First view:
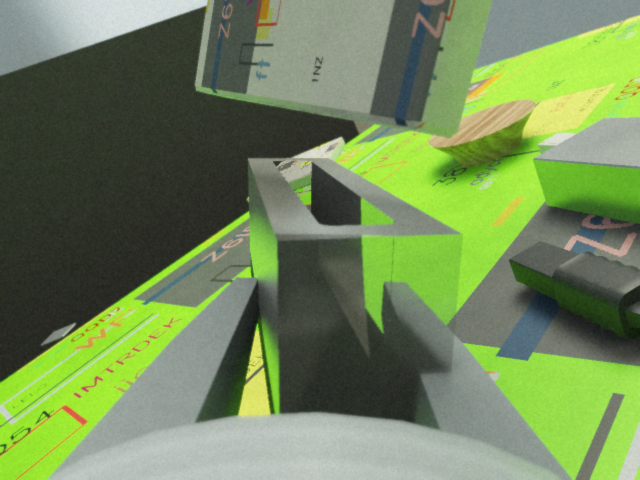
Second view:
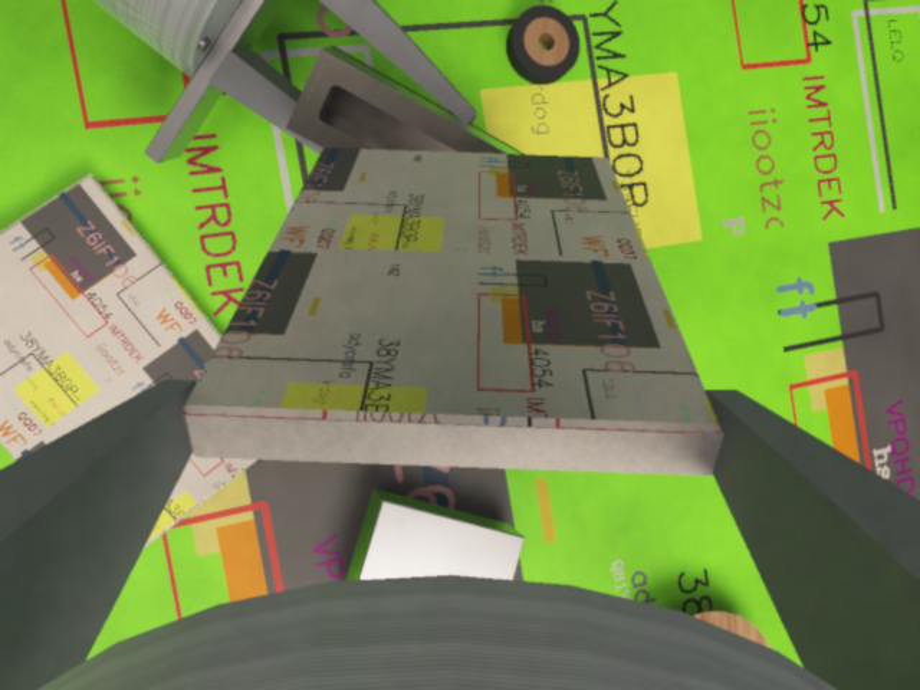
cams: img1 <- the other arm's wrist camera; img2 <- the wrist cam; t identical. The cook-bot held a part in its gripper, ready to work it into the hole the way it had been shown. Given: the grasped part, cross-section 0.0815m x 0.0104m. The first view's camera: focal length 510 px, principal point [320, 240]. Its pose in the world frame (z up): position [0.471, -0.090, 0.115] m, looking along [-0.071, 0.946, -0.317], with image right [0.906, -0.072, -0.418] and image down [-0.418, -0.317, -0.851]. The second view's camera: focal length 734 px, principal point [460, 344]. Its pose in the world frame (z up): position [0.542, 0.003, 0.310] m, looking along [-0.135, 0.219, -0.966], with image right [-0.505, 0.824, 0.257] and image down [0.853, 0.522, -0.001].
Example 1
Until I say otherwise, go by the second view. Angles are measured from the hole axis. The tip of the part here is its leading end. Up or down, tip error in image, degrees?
Up 10°
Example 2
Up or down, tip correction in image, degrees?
Down 10°
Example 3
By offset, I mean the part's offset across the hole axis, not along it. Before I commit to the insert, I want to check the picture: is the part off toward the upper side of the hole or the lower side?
It's off toward the upper side in the picture.
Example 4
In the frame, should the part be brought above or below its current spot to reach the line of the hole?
Below
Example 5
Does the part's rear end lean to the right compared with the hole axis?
No
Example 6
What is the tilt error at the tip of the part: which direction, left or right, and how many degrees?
Right, 5°
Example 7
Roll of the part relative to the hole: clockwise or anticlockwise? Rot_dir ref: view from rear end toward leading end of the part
Anticlockwise
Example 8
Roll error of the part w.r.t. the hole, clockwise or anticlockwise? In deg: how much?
27° anticlockwise
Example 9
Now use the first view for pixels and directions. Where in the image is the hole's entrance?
[313, 181]
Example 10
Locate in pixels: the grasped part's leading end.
[293, 108]
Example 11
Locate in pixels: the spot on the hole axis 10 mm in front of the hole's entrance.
[314, 135]
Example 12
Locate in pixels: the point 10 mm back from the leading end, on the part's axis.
[302, 60]
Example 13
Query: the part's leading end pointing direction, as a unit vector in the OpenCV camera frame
[-0.20, 0.96, 0.21]
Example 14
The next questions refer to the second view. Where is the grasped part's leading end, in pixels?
[464, 168]
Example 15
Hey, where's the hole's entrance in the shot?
[447, 168]
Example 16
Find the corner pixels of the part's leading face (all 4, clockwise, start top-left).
[323, 149], [607, 159], [603, 187], [326, 178]
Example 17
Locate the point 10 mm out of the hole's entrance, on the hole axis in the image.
[449, 174]
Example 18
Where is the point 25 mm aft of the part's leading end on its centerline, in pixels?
[463, 203]
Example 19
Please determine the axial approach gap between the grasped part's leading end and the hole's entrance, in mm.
15
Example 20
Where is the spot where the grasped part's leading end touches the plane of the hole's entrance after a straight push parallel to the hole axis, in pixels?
[461, 159]
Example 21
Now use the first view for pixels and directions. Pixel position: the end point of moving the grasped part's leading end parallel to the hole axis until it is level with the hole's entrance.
[293, 180]
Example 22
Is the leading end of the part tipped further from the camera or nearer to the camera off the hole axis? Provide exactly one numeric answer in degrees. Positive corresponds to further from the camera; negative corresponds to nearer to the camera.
-2
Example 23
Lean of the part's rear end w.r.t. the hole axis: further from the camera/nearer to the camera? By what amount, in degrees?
2° further
